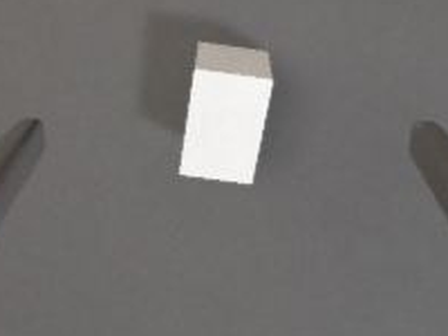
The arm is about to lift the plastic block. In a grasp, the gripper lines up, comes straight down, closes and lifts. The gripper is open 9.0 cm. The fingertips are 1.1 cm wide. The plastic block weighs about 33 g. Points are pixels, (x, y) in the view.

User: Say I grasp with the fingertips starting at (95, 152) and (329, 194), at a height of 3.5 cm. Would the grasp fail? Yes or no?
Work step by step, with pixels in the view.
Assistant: Way in: clear.
Between the pads: nothing. They close 0.7 cm short of it.
Answer: Yes
